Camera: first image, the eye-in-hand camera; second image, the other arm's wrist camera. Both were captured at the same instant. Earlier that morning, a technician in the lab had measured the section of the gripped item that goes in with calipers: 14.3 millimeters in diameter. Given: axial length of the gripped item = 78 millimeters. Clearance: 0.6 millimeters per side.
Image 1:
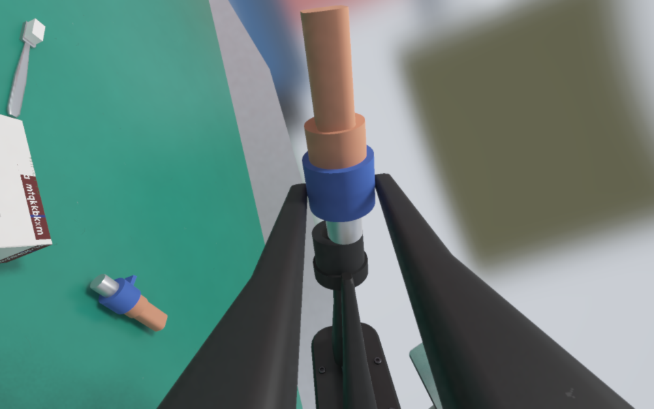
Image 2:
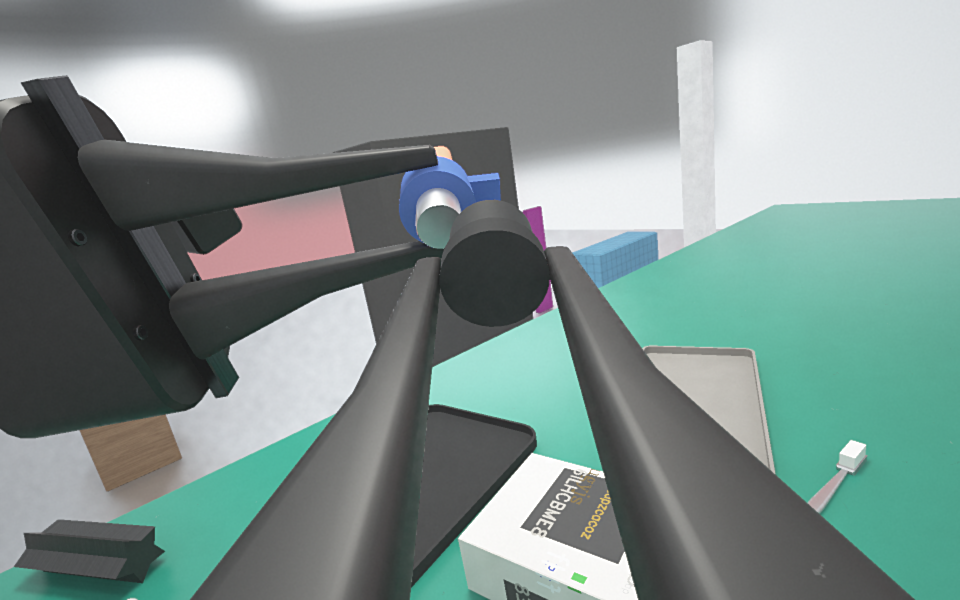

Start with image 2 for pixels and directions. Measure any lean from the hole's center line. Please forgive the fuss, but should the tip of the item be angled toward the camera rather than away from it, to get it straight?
No

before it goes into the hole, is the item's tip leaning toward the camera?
yes

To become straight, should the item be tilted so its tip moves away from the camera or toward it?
It should be tilted so its tip moves away from the camera.

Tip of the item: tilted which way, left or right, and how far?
6° to the right

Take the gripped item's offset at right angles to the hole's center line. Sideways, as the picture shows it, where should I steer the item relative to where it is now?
Further right

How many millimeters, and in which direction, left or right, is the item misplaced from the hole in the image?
14.7 mm, left
